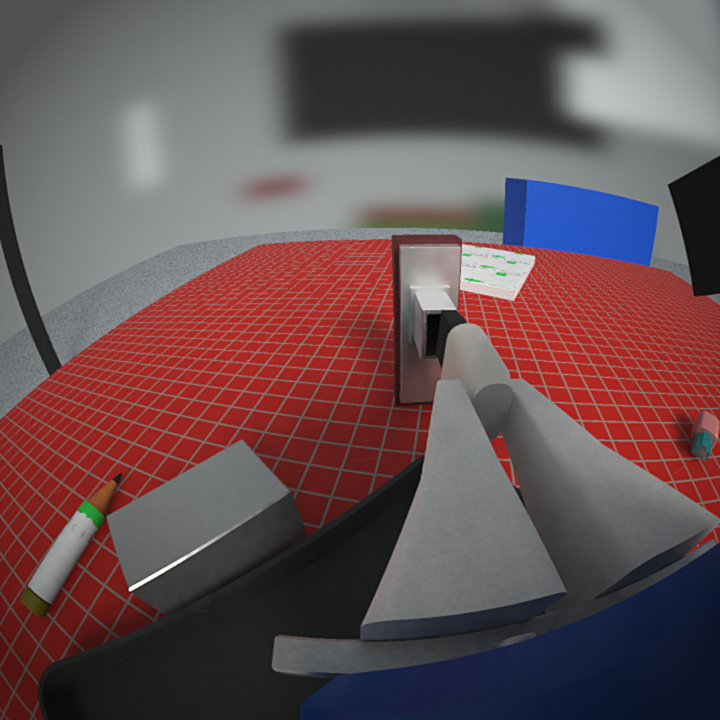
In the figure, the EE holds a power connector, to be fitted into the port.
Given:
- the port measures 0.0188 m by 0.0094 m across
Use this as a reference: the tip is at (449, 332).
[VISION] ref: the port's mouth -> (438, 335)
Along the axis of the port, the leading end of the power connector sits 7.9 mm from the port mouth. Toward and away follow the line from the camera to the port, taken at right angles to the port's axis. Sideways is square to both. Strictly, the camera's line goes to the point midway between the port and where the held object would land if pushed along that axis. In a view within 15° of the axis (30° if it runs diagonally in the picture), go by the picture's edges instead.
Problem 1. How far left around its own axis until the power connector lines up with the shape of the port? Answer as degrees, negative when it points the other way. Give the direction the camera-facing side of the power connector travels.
3
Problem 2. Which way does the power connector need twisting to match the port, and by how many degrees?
Counterclockwise, 3°
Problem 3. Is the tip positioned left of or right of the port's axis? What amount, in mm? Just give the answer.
right, 4.7 mm
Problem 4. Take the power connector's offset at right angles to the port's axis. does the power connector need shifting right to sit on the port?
no
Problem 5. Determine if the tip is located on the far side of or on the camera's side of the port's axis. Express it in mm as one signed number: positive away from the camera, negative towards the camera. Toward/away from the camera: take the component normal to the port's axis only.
-3.6
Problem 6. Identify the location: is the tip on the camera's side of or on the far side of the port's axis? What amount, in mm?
camera's side, 3.6 mm
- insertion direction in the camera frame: [0.00, -0.53, 0.85]
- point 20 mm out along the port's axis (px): (449, 361)
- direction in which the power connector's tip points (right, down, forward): [0.00, -0.54, 0.84]
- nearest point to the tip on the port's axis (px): (442, 344)
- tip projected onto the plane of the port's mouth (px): (445, 322)
